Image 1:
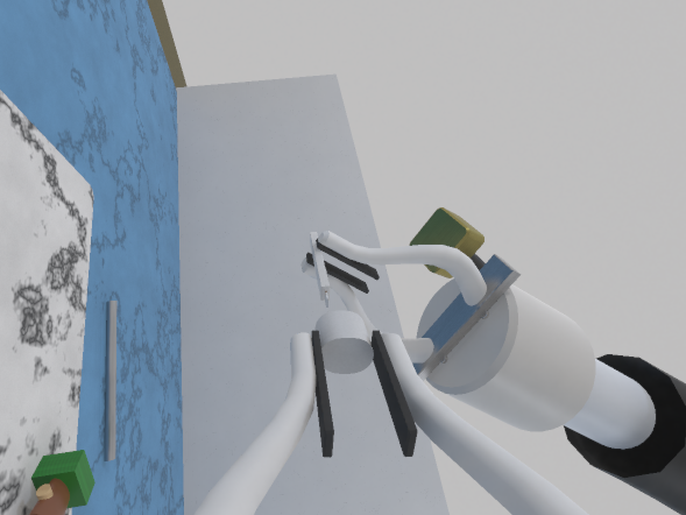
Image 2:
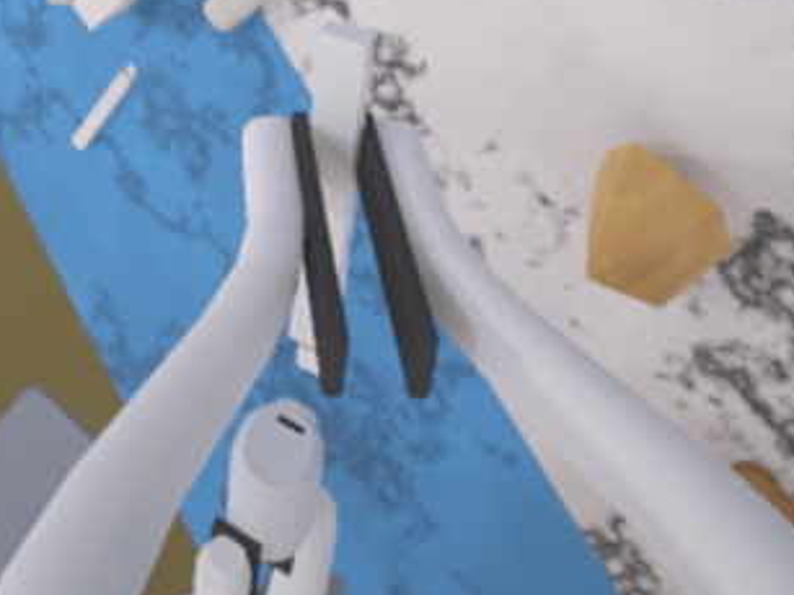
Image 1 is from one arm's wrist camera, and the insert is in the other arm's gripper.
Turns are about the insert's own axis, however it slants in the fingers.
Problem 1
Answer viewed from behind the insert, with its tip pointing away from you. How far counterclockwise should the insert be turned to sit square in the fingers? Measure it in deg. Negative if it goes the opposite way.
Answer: 31
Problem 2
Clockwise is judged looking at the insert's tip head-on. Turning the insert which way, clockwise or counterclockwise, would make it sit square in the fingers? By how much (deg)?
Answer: 31° clockwise
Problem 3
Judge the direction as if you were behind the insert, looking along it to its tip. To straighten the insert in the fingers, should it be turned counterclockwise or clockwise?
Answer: counterclockwise
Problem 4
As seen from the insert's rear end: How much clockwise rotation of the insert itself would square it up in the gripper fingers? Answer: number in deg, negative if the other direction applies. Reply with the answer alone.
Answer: -31
